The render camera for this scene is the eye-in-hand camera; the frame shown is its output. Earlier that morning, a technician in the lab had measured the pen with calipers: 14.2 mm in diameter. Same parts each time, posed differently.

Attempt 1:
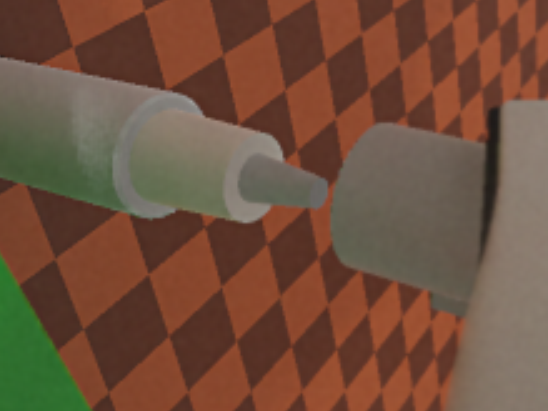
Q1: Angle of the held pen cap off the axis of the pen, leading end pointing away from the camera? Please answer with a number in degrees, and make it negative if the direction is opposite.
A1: -1
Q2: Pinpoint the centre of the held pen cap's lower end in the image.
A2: (371,194)

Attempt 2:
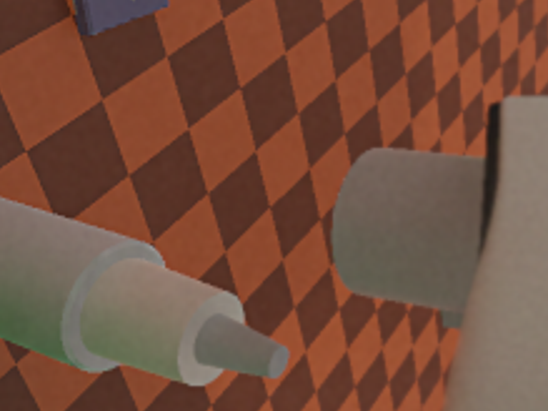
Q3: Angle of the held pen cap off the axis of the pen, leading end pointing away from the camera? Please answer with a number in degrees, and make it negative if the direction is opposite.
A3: 4
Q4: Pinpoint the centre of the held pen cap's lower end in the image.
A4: (372,220)

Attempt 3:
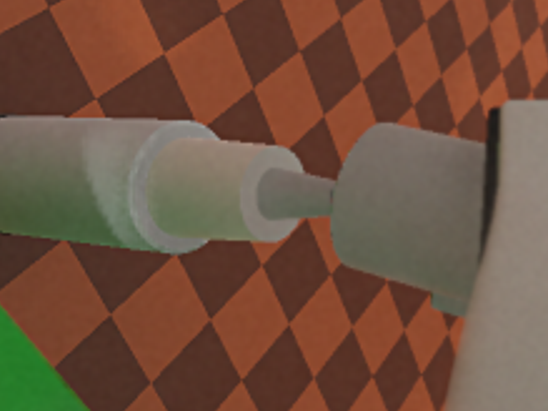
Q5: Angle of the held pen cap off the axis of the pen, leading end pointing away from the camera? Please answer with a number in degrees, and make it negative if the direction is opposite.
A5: -7
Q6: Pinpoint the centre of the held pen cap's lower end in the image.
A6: (371,194)
